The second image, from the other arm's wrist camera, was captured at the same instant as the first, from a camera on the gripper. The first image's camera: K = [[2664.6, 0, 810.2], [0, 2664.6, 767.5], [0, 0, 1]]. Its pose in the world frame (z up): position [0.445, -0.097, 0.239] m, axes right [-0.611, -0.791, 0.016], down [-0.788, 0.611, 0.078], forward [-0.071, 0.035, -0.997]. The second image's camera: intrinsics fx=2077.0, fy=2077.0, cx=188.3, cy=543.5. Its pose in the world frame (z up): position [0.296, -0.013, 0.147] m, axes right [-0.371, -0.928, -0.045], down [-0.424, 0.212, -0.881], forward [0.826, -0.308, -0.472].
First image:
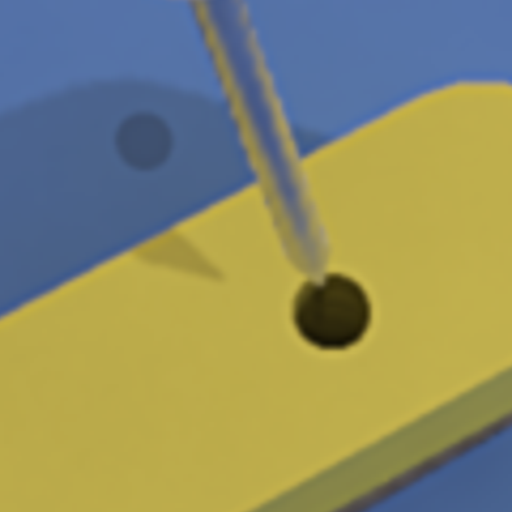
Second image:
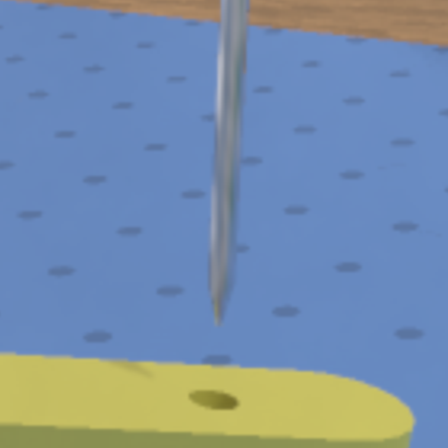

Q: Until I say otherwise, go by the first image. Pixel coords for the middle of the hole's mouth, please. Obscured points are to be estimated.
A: (331, 311)

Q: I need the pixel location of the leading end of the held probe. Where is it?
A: (319, 283)

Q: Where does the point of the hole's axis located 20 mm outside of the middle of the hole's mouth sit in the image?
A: (337, 245)

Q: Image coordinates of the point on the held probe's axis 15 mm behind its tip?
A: (274, 160)

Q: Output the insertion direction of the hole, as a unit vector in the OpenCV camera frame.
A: [-0.19, 0.03, 0.98]

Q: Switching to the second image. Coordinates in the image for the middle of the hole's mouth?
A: (214, 399)

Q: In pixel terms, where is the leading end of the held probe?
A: (218, 326)

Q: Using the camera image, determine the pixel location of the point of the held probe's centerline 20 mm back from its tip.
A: (229, 124)

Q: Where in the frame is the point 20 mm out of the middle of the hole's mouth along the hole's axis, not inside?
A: (246, 211)

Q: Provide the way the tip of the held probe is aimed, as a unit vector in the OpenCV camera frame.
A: [-0.05, 0.99, 0.11]

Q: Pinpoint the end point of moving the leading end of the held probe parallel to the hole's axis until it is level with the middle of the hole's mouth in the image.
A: (206, 397)

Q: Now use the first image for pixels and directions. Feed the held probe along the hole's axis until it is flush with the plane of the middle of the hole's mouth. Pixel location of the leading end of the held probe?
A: (318, 307)

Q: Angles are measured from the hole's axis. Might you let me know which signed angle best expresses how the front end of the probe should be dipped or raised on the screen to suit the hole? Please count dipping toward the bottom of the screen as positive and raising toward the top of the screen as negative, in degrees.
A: -16°

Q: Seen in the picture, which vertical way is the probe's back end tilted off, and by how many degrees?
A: Up, 16°

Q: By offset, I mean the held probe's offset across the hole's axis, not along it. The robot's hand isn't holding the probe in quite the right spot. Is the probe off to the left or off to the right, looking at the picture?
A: It's off to the left.

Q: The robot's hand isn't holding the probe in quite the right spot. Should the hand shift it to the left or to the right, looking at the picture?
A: It should shift it to the right.

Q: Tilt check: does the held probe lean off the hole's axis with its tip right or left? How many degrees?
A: 11° right

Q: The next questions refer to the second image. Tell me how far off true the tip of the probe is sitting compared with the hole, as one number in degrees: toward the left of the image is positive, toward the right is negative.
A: -7°
